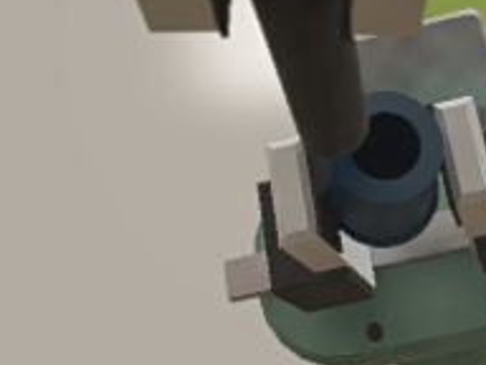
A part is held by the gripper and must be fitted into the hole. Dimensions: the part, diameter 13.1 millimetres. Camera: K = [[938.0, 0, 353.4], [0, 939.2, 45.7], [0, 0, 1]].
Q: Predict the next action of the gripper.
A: Swing the part's back end 4 degrees right, pivoting on its tip. Move the part 9.8 mm right and 0.7 mm toward the camera. Then push it straight in.
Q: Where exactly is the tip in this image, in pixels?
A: (332,124)
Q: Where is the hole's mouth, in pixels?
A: (385,145)
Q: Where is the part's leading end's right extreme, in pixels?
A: (368,123)
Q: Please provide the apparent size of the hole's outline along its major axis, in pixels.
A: 72 px
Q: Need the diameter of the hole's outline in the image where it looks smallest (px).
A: 68 px
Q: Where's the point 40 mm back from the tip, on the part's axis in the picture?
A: (308,28)
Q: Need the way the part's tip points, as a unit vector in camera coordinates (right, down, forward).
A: [0.07, 0.42, 0.91]
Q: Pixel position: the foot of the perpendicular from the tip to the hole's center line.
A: (386,128)
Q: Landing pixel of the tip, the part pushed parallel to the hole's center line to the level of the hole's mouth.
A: (334,141)
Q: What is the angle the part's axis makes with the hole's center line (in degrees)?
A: 4 degrees
